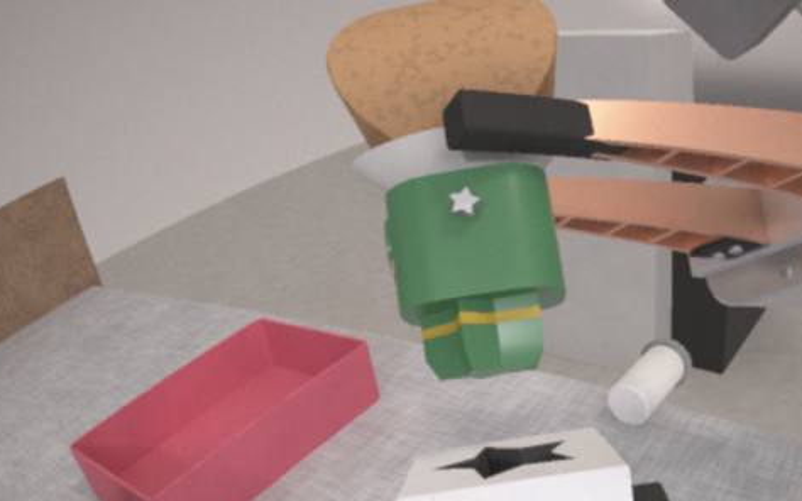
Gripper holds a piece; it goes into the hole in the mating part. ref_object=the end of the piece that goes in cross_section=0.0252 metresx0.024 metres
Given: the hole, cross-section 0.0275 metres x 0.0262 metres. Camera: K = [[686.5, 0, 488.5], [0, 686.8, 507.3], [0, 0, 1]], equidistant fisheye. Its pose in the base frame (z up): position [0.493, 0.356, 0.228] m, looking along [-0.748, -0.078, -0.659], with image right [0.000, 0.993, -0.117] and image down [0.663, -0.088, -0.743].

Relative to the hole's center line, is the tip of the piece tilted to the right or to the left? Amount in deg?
1 deg left
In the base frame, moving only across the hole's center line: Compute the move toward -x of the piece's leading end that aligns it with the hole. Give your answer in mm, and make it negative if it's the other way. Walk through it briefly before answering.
Move to the right ≈ 0.4 mm, along [-0.07, 1.00, 0.02]
Move away from the viewer ≈ -6.8 mm, along [-0.90, -0.06, -0.42]
x: 0.4 × -0.07 + -6.8 × -0.9 = 6.1 mm
So: -6.1
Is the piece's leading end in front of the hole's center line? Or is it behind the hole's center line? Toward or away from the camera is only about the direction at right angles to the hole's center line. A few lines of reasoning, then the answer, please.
Tip at [493, 372], hole at [508, 457]
Gap along the axis ≈ 16.3 mm
Pushed straight in, it lands at [505, 451]
Its miss has a component of 7.0 px away from the viewer
Scale that way ≈ 1.04 px/mm
Offset = 7.0 / 1.04 = 6.7 mm
So: Behind
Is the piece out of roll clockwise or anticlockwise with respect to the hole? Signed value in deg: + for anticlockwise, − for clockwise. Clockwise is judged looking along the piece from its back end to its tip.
-2
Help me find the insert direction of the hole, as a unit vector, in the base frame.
[0.42, 0.04, -0.91]
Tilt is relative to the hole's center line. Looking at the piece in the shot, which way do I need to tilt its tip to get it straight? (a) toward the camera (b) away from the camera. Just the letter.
b
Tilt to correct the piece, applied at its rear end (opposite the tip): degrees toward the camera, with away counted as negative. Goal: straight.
11°
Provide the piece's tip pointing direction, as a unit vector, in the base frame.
[0.58, 0.05, -0.81]
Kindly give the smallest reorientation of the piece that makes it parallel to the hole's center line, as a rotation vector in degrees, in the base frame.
[0, 11, 0]
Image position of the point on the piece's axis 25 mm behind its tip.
[476, 253]
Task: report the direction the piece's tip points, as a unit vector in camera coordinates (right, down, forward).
[0.14, 0.99, 0.09]
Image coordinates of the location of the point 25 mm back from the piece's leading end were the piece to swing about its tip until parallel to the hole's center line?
[474, 250]
